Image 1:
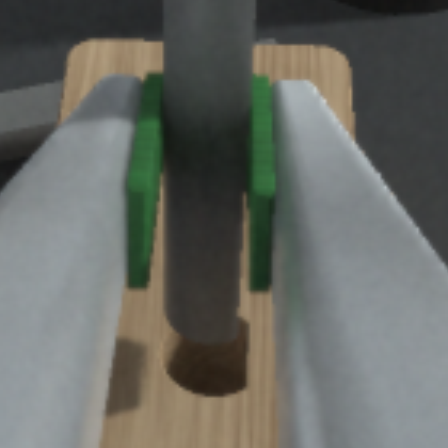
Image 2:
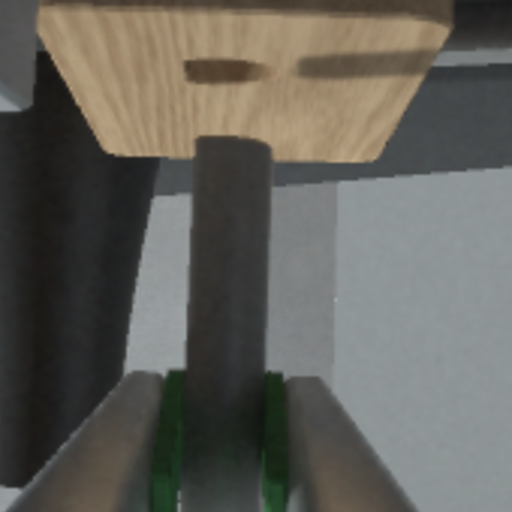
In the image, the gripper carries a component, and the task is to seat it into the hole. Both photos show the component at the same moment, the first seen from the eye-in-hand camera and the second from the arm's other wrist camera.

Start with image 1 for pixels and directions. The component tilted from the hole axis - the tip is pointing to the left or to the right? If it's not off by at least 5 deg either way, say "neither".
neither
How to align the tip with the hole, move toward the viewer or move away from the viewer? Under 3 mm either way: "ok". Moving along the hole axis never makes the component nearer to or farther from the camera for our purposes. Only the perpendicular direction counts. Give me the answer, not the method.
ok
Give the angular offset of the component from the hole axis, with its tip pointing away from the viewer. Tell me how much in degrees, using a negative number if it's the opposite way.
0
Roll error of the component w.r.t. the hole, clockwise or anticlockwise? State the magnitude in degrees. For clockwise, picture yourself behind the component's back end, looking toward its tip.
0 deg
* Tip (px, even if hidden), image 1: x=210, y=309
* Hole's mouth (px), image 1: x=213, y=353
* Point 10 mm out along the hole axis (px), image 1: x=214, y=303
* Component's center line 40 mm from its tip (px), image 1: x=219, y=63
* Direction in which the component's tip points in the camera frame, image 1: [-0.03, 0.83, 0.56]
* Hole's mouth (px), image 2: x=221, y=72
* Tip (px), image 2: x=223, y=143
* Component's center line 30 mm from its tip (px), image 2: x=213, y=409
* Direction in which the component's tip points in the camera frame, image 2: [0.04, -0.99, 0.17]
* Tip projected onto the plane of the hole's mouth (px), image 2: x=226, y=74
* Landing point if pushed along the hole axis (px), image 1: x=209, y=349
